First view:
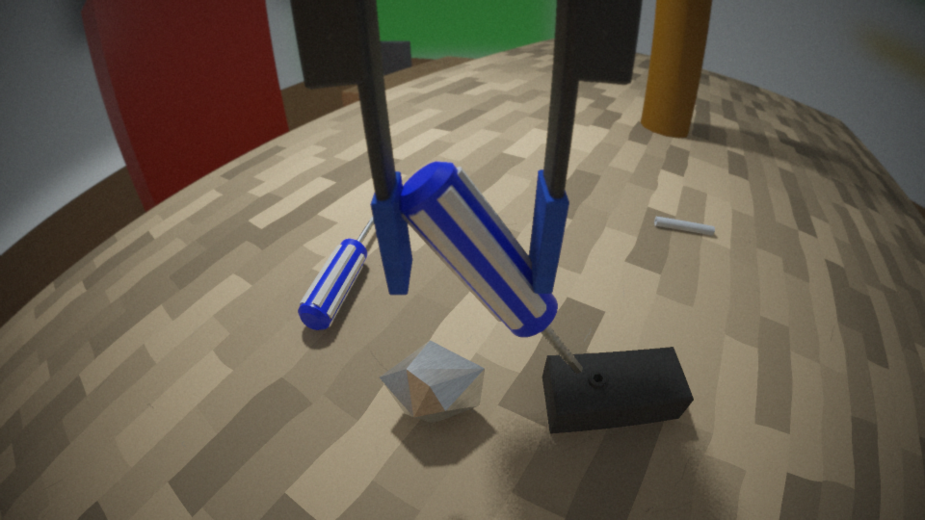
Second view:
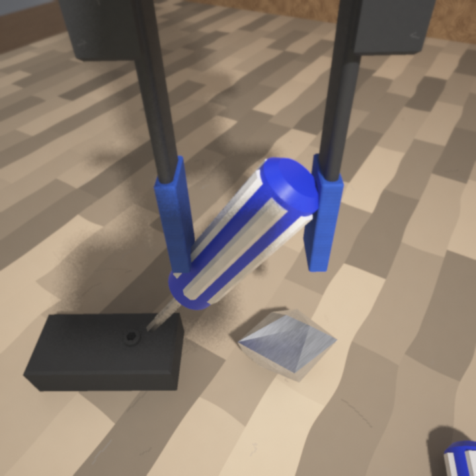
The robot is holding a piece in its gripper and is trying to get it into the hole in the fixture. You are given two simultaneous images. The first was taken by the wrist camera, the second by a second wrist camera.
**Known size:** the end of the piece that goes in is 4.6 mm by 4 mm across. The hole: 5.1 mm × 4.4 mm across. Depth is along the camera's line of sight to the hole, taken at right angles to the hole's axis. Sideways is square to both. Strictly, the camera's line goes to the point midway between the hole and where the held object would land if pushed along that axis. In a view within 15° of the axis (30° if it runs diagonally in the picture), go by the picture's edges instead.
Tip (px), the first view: [578, 369]
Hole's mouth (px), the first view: [598, 378]
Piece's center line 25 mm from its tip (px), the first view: [554, 340]
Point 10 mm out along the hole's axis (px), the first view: [603, 365]
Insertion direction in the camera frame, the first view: [0.02, 0.77, 0.64]
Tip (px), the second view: [150, 328]
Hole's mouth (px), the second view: [131, 336]
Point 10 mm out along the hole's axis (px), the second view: [126, 325]
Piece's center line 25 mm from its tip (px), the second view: [172, 306]
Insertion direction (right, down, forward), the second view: [0.02, 0.70, 0.72]
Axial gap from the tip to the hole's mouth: 7.5 mm
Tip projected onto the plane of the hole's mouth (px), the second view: [153, 336]
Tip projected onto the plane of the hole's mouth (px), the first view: [575, 379]
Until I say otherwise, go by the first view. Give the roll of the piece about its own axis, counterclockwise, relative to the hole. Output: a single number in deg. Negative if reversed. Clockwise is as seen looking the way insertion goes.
-0.3
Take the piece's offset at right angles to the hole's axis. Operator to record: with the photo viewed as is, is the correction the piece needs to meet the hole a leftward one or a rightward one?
Rightward
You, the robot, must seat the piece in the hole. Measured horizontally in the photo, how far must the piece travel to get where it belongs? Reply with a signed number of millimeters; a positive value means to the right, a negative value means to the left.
+9.9 mm
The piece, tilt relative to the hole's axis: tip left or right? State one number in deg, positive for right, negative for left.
31.1
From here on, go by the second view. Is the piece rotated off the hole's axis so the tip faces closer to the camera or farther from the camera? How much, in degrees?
21.4° farther
